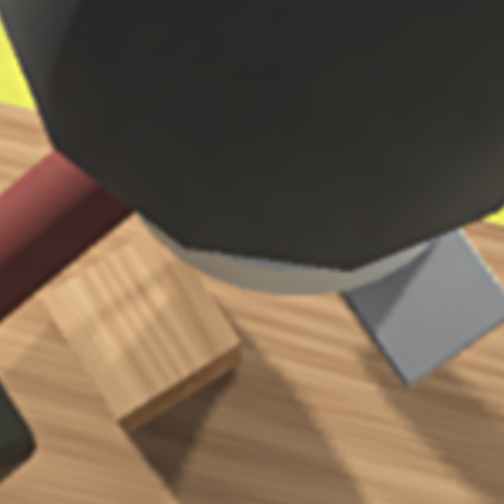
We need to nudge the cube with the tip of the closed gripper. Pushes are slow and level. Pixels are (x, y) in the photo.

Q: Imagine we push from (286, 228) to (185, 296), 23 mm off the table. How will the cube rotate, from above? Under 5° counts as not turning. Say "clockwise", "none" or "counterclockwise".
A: none
